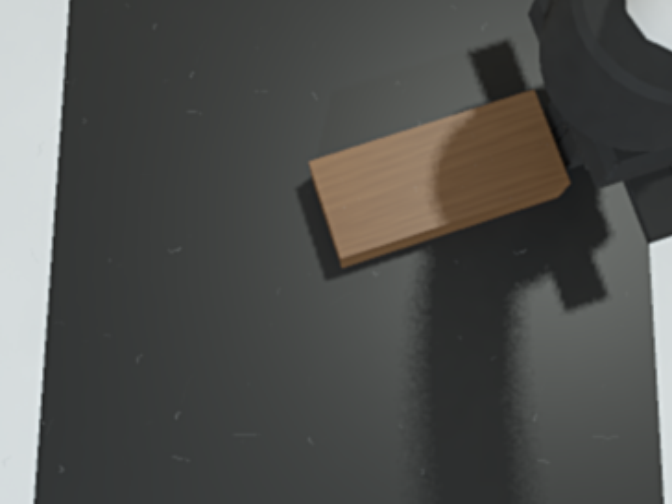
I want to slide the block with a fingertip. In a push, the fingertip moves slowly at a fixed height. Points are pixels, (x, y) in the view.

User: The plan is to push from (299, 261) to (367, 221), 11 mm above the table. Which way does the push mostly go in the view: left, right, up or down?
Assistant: right

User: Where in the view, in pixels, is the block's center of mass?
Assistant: (436, 179)

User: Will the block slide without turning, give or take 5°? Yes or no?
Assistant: Yes
